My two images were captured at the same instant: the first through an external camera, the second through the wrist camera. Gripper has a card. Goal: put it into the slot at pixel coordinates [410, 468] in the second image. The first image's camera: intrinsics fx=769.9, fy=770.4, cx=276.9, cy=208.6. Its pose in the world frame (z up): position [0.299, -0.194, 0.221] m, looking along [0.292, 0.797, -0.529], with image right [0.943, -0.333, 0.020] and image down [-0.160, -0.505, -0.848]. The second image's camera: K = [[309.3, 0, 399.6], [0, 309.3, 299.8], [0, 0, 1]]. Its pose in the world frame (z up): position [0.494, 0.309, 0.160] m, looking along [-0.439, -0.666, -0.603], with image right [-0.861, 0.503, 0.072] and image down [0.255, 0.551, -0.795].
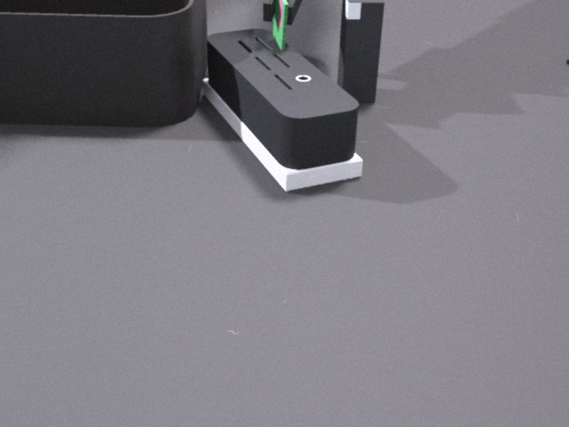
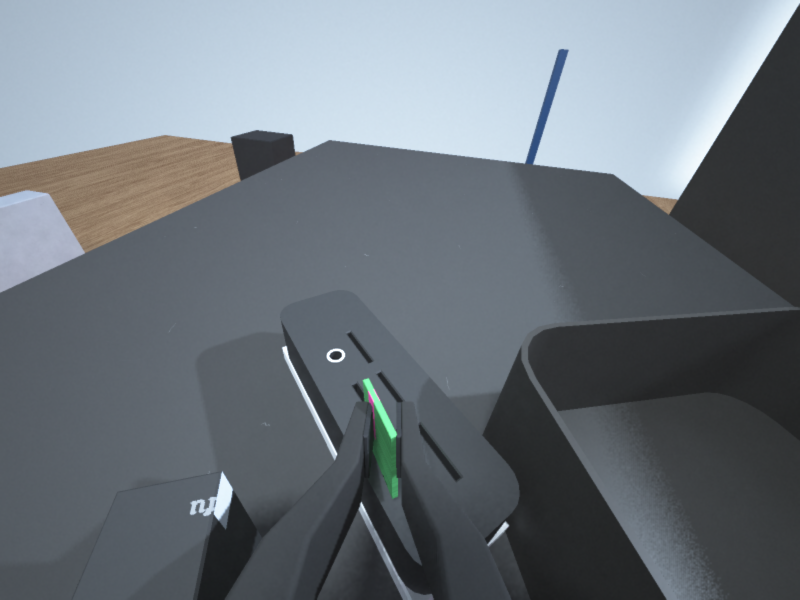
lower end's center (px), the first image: [278, 42]
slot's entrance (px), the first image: [263, 43]
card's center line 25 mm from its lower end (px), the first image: [281, 6]
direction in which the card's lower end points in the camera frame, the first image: [-0.07, 0.78, 0.63]
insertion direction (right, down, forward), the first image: [-0.02, 0.85, 0.53]
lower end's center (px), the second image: [381, 465]
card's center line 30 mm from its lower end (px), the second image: [378, 409]
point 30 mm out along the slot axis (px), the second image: [419, 422]
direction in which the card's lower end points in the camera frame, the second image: [0.00, 0.86, 0.51]
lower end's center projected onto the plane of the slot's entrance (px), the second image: [381, 467]
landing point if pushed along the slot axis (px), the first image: [278, 44]
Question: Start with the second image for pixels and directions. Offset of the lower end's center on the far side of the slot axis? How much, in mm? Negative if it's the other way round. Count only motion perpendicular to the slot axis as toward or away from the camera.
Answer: -1.5
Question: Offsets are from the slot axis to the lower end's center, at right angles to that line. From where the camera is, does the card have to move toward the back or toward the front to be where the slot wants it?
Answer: back
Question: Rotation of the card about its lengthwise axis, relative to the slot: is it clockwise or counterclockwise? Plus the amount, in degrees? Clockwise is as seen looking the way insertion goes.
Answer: clockwise, 10°
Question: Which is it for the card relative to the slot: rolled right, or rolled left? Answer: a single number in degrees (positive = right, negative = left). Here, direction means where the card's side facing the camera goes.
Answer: -10
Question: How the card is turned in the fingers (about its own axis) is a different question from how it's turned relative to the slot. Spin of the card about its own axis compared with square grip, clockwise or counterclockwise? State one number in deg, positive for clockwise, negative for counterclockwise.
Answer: -25
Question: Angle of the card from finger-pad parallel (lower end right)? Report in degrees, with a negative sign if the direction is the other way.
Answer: 0
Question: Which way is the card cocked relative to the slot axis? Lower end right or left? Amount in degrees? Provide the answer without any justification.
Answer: right, 5°
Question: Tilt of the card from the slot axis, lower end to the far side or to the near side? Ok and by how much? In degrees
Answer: near side, 6°
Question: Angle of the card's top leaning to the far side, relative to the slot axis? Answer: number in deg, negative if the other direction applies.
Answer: 6
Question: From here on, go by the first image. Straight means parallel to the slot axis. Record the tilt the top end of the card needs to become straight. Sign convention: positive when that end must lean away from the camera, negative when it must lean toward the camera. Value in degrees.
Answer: 7°
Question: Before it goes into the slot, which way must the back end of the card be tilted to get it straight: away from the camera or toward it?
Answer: The back end must be tilted 7° away from the camera.
